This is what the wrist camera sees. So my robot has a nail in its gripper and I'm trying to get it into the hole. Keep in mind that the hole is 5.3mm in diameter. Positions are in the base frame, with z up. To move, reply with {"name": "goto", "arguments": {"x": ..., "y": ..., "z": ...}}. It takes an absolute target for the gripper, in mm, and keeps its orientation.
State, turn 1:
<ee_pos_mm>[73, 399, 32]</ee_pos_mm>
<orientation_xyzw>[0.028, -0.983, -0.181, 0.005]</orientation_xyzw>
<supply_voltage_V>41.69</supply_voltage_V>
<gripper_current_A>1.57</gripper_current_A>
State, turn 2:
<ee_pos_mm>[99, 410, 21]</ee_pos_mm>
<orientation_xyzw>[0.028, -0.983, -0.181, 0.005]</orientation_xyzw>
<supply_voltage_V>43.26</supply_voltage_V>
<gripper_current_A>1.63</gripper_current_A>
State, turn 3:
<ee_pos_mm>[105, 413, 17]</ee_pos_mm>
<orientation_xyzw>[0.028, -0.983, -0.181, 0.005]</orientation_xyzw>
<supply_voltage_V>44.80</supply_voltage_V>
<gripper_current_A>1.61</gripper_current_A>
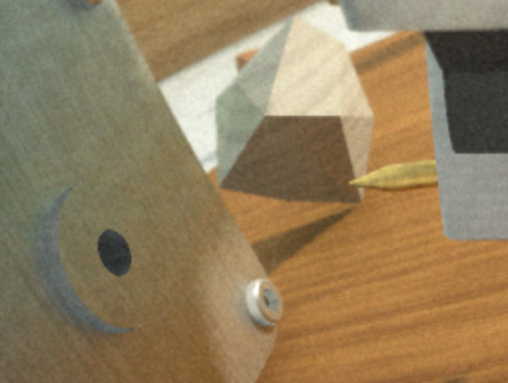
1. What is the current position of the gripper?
[105, 413, 17]

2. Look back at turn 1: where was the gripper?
[73, 399, 32]

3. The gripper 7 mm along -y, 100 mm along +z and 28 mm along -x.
{"name": "goto", "arguments": {"x": 77, "y": 406, "z": 117}}
